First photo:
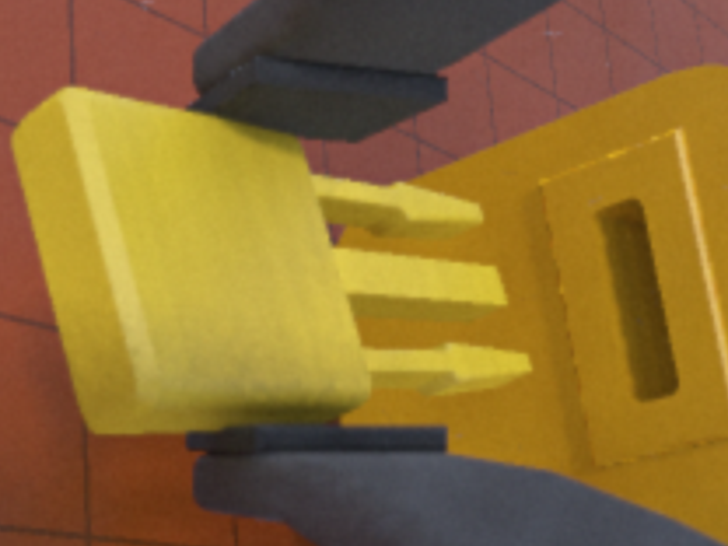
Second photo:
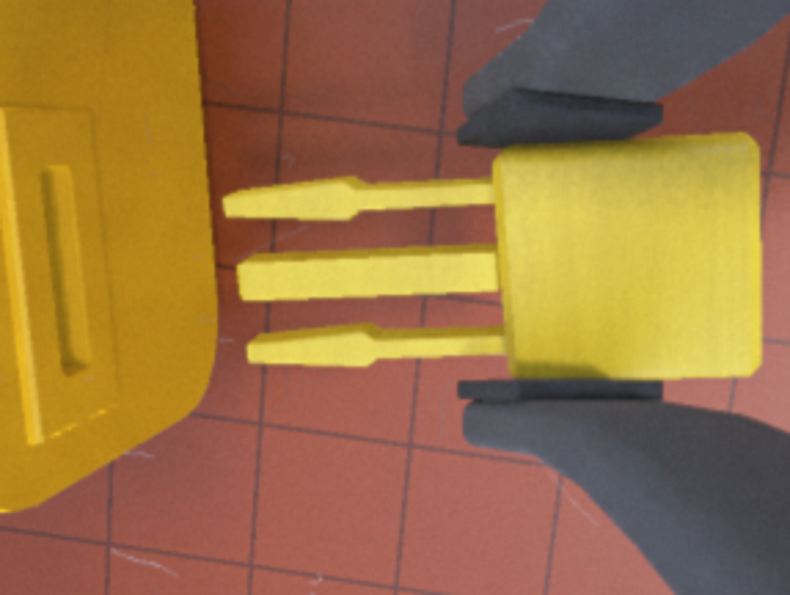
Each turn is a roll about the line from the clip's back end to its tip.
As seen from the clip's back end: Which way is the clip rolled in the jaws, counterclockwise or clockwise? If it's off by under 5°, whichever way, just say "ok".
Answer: counterclockwise

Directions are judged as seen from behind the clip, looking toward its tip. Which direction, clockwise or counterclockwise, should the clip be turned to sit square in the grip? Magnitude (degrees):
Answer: clockwise, 19°

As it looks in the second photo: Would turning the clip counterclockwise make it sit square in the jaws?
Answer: no

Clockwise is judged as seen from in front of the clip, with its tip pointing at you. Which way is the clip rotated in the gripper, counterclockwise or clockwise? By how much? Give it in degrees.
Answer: clockwise, 19°
